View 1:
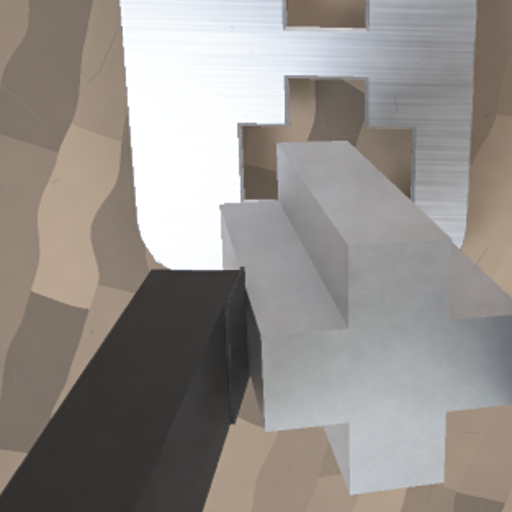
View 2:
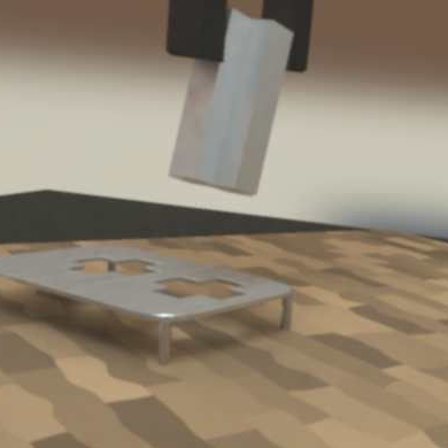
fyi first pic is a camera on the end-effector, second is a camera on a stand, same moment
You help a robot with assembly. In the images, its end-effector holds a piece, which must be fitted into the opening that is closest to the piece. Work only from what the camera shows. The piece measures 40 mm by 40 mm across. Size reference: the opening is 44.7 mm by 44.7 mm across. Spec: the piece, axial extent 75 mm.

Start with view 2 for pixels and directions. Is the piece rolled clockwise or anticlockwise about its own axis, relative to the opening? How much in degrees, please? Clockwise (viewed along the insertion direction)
0 degrees

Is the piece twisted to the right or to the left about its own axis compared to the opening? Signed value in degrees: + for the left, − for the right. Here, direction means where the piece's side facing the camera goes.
0

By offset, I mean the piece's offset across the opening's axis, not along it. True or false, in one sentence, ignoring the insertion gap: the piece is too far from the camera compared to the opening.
False, it is not too far from the camera.

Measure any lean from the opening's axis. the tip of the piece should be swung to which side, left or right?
right

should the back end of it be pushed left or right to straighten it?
left

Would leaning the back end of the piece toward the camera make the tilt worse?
No

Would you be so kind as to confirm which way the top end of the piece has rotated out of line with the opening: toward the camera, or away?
Away

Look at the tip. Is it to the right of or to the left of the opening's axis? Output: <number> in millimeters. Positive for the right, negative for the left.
4

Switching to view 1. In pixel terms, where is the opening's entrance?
x=327, y=165

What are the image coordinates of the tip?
x=313, y=232

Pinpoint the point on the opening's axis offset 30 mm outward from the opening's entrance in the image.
x=318, y=192

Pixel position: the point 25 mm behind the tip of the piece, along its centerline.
x=335, y=267

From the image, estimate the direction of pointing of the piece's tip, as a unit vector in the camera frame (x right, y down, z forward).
[-0.27, -0.34, 0.90]

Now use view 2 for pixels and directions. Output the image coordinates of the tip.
x=212, y=185

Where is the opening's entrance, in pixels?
x=199, y=286

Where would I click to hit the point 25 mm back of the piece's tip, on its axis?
x=224, y=131

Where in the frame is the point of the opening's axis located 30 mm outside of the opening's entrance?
x=202, y=222

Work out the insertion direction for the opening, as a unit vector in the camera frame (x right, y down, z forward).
[-0.09, 0.98, 0.20]

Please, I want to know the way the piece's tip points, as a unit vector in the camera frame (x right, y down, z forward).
[-0.22, 0.98, -0.01]

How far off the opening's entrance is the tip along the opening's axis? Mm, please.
47 mm

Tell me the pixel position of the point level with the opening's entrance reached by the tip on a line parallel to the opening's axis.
x=207, y=288

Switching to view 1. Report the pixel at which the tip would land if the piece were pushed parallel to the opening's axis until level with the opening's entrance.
x=328, y=183
